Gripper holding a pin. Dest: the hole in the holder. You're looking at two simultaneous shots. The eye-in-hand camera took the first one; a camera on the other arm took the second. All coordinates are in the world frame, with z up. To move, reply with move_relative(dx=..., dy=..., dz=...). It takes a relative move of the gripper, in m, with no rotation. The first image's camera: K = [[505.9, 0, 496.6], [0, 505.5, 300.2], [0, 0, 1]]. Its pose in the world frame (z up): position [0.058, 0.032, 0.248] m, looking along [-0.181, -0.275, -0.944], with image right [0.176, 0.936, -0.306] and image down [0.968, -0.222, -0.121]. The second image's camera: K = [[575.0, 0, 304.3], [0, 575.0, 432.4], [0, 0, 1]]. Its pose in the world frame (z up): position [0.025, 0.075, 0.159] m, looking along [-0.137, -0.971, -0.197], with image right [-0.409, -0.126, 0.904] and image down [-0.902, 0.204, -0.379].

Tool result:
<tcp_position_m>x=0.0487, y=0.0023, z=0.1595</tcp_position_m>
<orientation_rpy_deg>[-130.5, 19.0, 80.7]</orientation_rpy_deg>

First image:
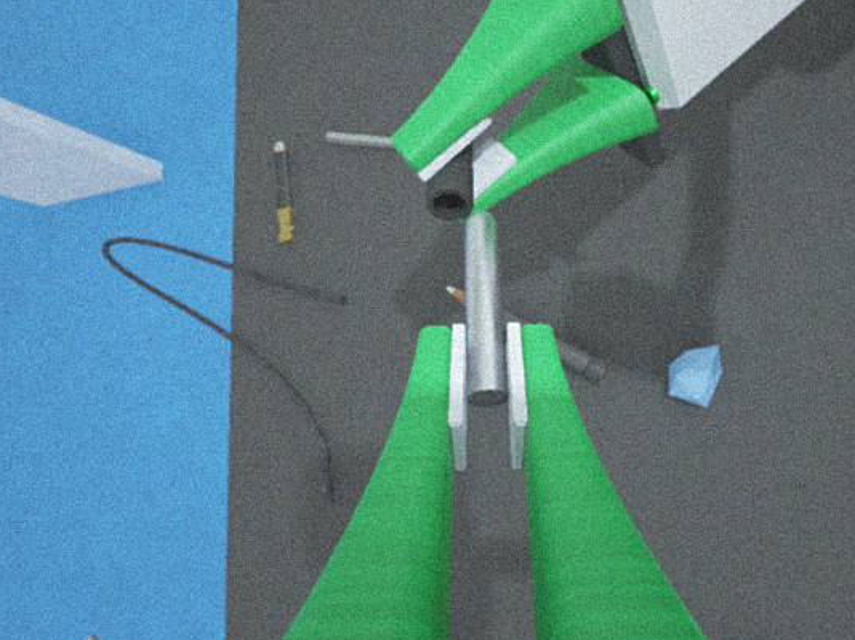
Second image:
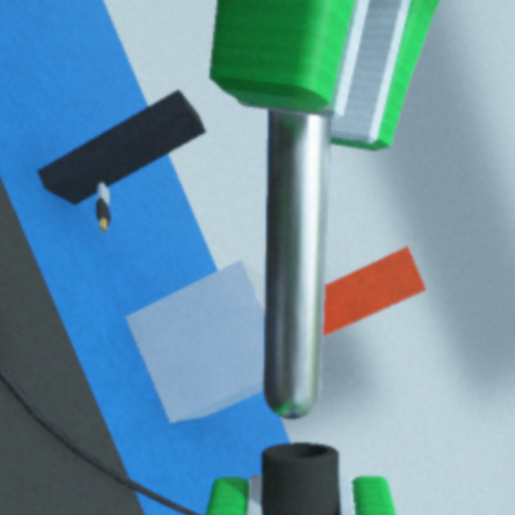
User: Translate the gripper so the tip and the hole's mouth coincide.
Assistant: move_relative(dx=-0.0058, dy=-0.0077, dz=-0.0024)
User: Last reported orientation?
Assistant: [-130.5, 19.0, 80.7]
